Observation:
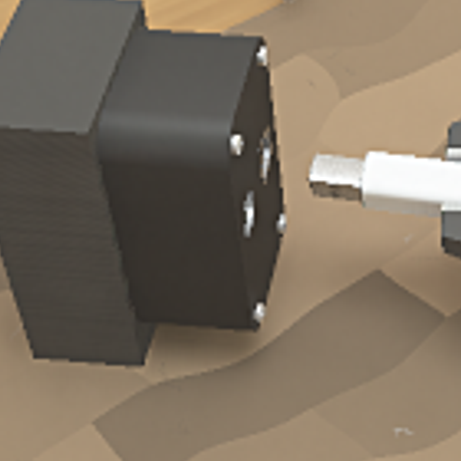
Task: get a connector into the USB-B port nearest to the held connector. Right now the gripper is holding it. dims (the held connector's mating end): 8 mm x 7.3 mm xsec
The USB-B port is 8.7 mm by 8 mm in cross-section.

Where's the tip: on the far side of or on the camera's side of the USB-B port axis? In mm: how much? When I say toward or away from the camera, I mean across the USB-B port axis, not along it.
Hard to tell from this view: somewhere between 4.0 mm to the camera's side and 12.0 mm to the far side. A closer look or another angle would help.

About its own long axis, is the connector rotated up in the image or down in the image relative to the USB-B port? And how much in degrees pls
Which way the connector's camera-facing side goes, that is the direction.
Can't tell exactly from this view: probably between 12.0° up and 32.0° down. I'd look again from closer, or from another side.
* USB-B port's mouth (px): [265, 152]
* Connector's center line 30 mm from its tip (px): [443, 189]
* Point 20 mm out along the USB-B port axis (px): [354, 159]
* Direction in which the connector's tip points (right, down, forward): [-0.99, -0.12, 0.10]
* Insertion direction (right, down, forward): [-0.99, -0.08, 0.08]
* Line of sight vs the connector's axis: 79.3°
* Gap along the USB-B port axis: 10.2 mm
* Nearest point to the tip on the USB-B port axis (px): [310, 156]
